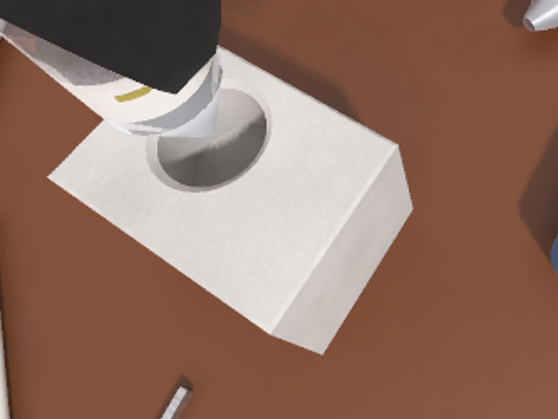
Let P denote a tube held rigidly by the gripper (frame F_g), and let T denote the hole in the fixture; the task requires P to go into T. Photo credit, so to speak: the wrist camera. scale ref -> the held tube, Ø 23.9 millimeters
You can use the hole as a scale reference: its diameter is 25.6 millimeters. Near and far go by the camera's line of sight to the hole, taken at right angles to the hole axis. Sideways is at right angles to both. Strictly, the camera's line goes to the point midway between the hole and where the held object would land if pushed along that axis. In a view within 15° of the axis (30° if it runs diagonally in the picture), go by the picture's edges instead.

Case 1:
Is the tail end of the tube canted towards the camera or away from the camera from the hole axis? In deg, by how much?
0 deg
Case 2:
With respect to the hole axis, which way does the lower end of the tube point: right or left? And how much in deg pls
0 deg
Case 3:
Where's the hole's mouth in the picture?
[209, 132]
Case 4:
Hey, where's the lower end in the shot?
[202, 125]
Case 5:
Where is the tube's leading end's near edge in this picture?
[210, 133]
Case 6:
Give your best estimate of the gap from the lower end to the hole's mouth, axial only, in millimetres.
4 mm
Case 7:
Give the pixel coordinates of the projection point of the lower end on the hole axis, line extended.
[203, 125]
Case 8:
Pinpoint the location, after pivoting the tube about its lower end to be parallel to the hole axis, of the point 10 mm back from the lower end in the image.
[184, 105]
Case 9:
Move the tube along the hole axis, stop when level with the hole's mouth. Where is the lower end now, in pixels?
[209, 132]
